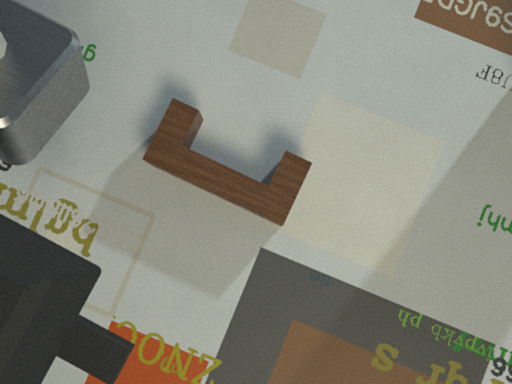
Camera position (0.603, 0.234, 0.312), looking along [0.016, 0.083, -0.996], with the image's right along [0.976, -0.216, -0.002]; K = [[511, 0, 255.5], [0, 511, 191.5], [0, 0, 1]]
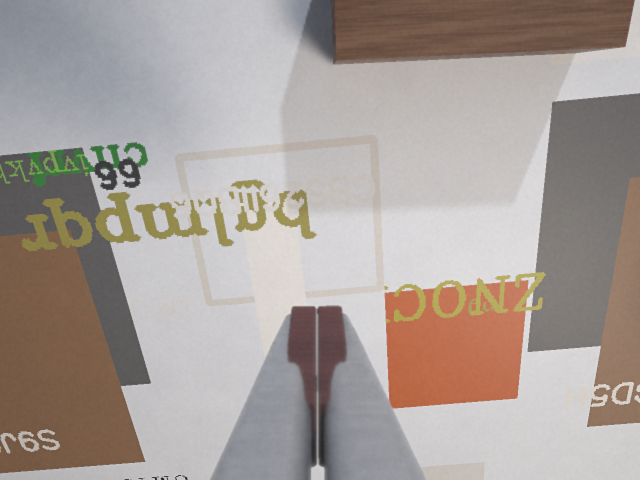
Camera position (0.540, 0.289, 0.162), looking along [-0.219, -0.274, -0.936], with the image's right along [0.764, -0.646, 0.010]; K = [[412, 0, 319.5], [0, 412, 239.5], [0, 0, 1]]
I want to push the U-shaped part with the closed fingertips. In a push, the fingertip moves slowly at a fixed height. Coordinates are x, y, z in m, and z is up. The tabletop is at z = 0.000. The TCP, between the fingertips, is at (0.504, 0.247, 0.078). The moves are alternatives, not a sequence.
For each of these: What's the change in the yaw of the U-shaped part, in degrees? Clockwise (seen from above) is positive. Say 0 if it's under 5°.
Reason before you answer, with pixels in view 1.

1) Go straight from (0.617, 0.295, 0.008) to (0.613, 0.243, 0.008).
Center of mass: (225, 171)
Path: (257, 131) to (270, 217)
Looking along the push, its line passes 0.022 m left of the center of mass.
Pushing on the left turns it clockwise.
Answer: 32

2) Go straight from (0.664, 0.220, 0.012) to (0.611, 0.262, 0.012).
Center of mass: (225, 171)
Path: (364, 236) to (259, 187)
The line of the push goes through the center of mass.
That leaves almost no lever to turn it.
Answer: 0

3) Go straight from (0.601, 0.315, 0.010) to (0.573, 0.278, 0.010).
Center of mass: (225, 171)
Path: (224, 105) to (190, 174)
Looking along the push, its line passes 0.018 m right of the center of mass.
Pushing on the right turns it counterclockwise.
Answer: -23
